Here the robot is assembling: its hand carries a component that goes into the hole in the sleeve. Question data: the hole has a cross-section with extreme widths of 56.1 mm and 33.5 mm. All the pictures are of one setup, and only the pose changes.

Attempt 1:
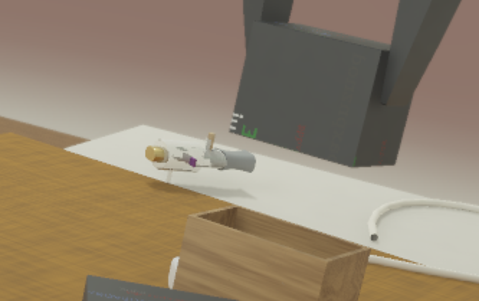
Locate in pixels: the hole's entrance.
(279,231)

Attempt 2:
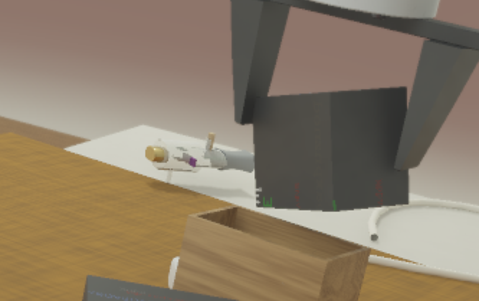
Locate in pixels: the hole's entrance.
(279,231)

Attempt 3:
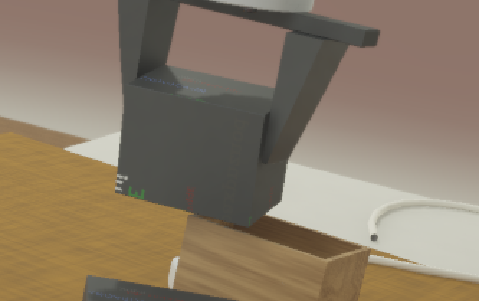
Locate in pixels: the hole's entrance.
(279,231)

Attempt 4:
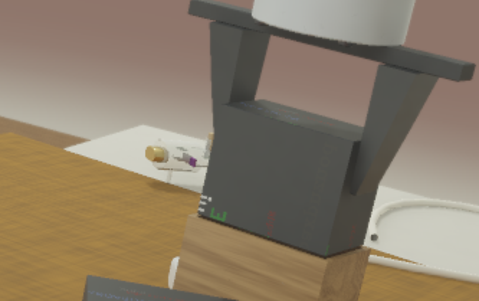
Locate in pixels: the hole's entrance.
(279,231)

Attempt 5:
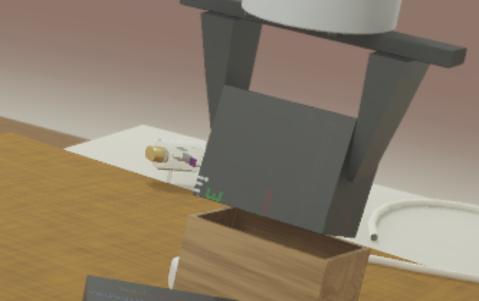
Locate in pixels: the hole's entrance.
(279,231)

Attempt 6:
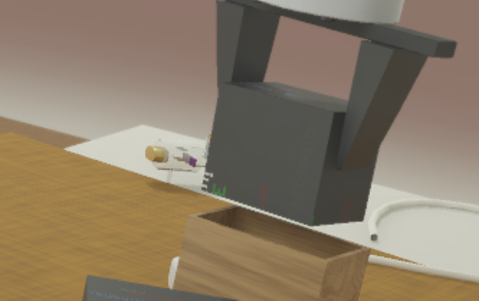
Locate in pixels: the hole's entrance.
(279,231)
